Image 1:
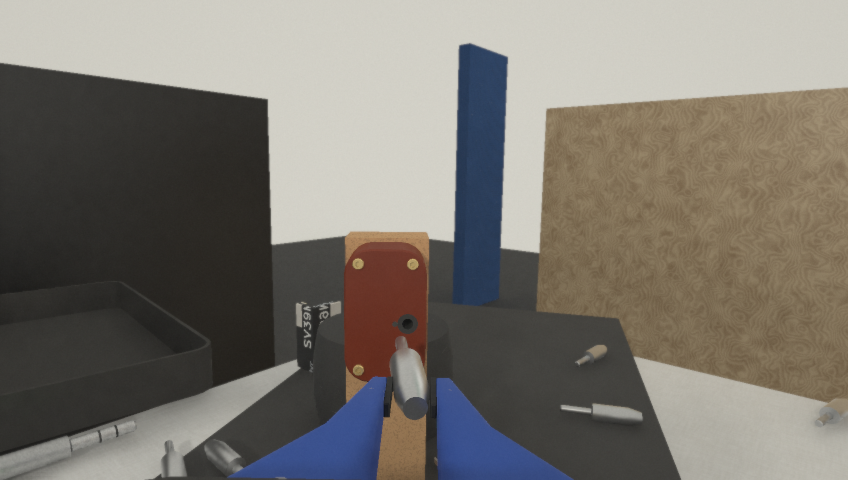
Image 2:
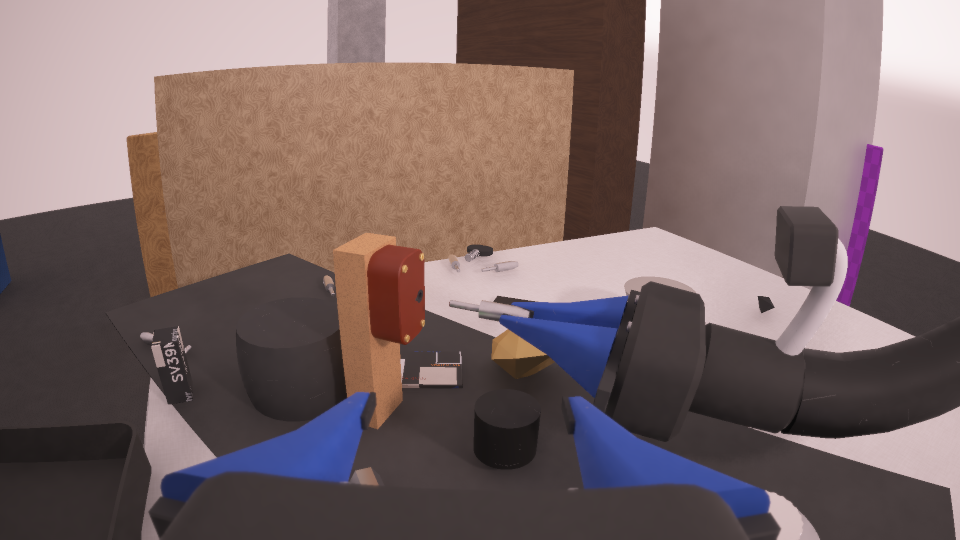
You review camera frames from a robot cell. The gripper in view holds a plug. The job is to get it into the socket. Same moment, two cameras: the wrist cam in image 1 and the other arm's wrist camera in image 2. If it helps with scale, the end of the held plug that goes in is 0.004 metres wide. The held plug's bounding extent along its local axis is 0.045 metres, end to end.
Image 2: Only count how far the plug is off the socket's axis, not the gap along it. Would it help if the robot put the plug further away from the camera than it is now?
Yes

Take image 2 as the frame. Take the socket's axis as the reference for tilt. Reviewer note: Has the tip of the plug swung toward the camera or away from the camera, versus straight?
The tip has swung 5.9° toward the camera.

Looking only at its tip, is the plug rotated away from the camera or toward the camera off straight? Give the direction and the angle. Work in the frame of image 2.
Toward the camera, 5.9°
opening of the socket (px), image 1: (407, 324)
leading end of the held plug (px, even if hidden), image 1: (400, 340)
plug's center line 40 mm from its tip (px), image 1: (413, 398)
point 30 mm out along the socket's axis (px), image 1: (408, 352)
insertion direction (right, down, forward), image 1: [-0.04, -0.14, 0.99]
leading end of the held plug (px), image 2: (449, 303)
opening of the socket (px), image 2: (419, 296)
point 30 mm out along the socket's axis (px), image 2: (468, 305)
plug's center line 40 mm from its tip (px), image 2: (519, 316)
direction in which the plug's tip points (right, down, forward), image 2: [-0.96, -0.16, 0.21]
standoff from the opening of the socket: 20 mm
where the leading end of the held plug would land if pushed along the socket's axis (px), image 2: (417, 297)
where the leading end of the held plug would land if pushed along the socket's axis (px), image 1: (400, 323)

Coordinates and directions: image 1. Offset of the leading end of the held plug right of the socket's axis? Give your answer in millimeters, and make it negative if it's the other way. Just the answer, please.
-3
